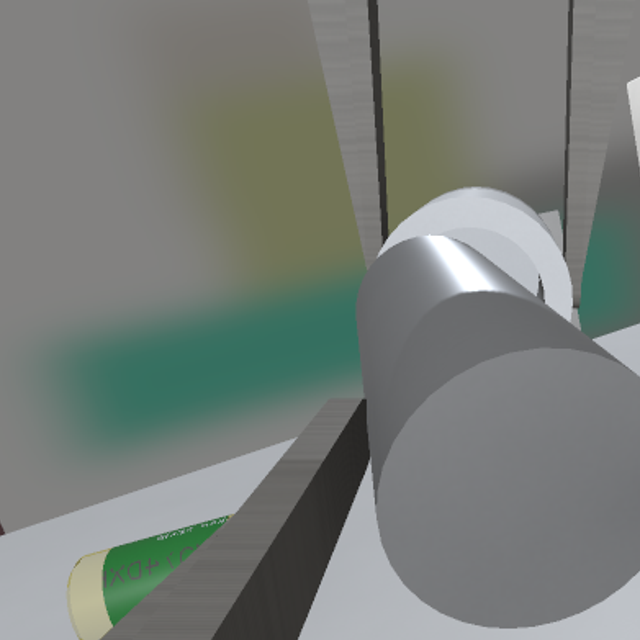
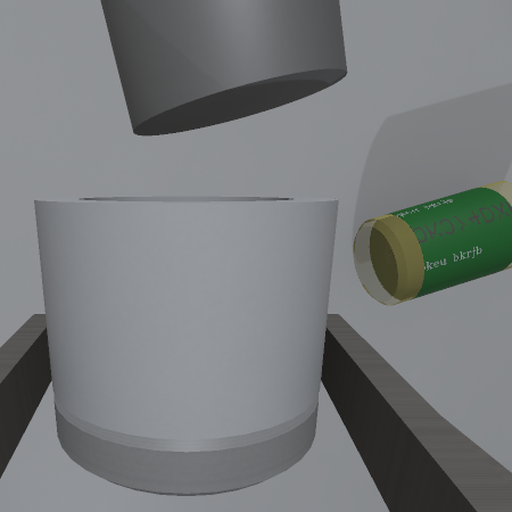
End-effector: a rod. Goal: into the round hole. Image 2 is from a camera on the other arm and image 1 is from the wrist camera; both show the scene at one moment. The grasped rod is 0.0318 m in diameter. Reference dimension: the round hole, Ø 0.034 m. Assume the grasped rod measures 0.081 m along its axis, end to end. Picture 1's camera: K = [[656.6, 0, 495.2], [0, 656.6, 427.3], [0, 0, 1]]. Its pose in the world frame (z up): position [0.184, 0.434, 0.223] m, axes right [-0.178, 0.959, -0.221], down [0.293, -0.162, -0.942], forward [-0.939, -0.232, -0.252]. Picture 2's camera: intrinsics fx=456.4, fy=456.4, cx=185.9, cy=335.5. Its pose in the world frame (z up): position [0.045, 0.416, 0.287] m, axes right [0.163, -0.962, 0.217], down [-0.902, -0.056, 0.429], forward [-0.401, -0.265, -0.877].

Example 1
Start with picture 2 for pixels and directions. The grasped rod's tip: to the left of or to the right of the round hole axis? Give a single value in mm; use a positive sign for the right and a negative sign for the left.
7

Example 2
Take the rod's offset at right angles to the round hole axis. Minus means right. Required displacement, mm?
7 mm

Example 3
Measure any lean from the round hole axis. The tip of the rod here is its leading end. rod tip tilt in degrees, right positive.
13.2

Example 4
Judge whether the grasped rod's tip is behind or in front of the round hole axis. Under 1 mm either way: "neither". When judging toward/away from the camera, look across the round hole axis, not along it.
neither
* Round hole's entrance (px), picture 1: (470, 304)
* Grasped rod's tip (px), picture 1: (432, 312)
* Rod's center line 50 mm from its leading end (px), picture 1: (477, 394)
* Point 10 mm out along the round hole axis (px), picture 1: (468, 314)
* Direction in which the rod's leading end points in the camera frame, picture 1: [-0.21, -0.39, 0.90]
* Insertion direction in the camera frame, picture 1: [0.01, -0.39, 0.92]
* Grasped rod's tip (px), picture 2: (235, 106)
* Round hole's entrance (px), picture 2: (186, 198)
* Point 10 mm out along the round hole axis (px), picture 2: (186, 130)
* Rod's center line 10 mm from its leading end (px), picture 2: (222, 31)
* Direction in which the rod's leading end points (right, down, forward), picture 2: [0.23, 0.93, 0.30]
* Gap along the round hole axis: 13 mm
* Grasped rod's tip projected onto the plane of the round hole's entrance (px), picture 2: (233, 198)
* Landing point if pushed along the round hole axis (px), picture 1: (438, 299)
